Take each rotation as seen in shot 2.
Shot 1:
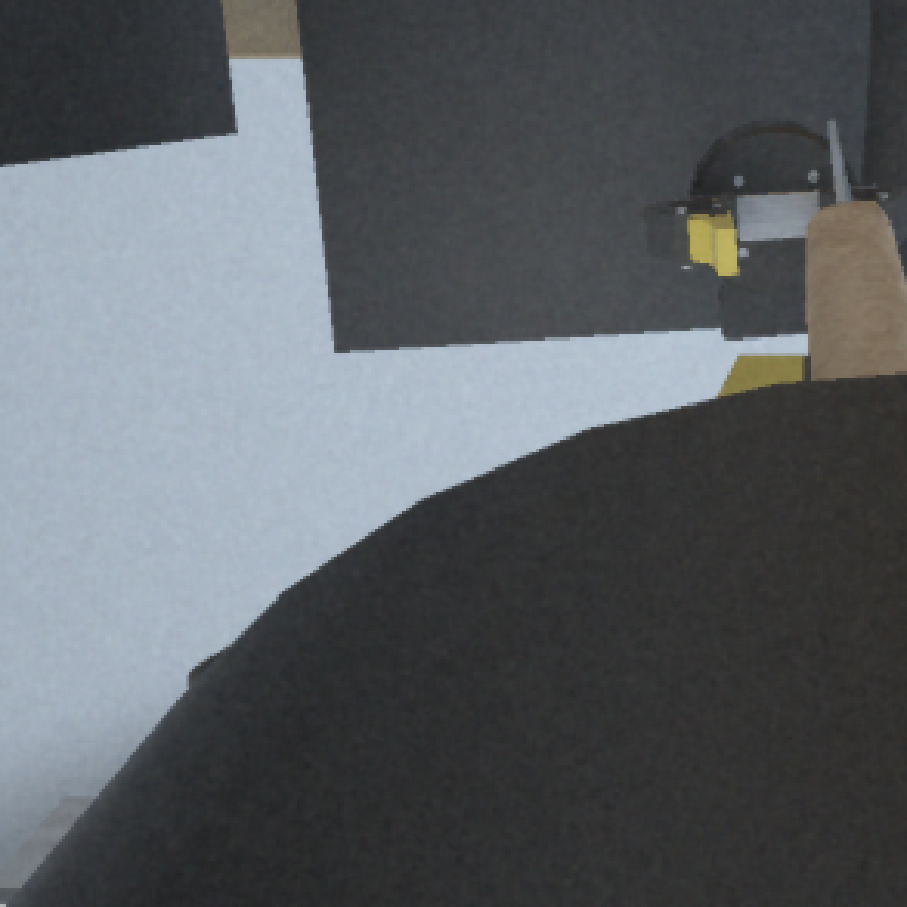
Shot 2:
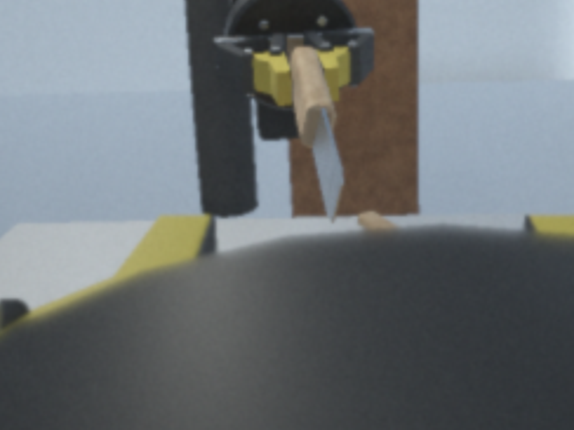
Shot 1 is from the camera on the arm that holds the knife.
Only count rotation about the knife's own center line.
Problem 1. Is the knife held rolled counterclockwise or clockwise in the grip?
Clockwise
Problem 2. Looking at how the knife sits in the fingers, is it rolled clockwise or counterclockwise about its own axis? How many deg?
13° clockwise
